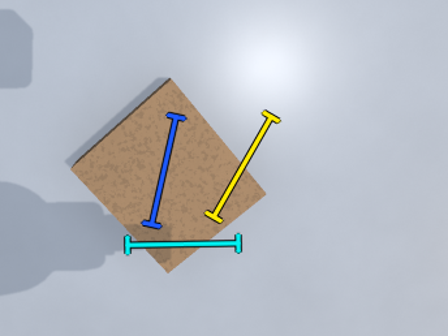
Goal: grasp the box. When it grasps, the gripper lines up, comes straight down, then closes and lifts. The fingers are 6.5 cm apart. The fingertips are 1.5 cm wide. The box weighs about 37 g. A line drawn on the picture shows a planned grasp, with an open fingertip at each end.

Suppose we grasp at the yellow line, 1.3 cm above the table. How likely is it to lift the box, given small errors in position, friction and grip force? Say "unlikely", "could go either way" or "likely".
unlikely
